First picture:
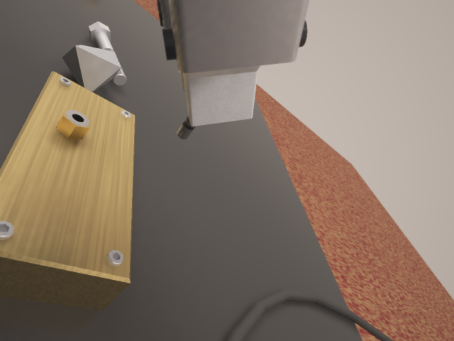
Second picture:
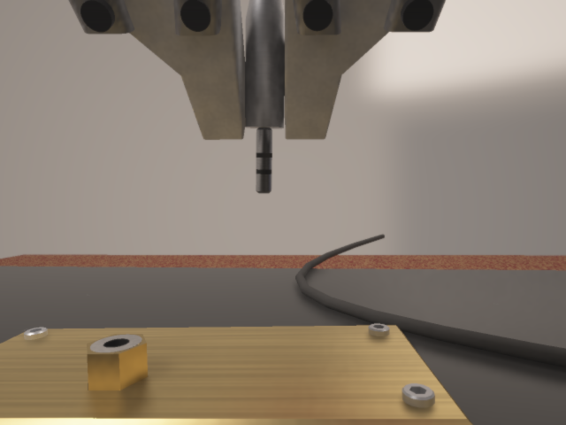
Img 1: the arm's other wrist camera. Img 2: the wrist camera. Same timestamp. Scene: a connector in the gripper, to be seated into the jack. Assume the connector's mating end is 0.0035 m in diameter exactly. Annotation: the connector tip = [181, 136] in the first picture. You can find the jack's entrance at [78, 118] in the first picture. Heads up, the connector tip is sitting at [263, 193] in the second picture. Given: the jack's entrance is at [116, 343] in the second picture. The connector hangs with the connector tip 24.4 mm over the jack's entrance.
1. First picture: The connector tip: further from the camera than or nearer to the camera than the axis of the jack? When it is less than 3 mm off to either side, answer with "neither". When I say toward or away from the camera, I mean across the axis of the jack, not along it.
Nearer

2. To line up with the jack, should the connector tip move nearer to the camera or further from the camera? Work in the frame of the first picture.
Further

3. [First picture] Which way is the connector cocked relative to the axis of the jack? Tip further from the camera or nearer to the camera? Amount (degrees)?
Further, 5 degrees

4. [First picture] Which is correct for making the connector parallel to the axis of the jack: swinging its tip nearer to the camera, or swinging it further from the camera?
Nearer

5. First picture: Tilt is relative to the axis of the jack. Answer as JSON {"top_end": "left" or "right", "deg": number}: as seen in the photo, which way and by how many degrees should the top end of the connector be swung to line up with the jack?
{"top_end": "right", "deg": 6}
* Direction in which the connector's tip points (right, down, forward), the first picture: [-0.56, 0.66, 0.50]
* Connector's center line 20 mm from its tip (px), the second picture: [264, 98]
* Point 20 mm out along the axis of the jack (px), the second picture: [111, 221]
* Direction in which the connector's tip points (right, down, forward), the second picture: [-0.02, 0.99, 0.16]
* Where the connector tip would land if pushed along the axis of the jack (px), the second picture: [266, 303]
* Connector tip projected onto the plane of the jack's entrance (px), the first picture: [137, 188]

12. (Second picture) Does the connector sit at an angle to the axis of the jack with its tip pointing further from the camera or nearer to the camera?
Further

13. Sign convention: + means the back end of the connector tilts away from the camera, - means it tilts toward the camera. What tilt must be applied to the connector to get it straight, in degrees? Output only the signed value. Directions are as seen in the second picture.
+8
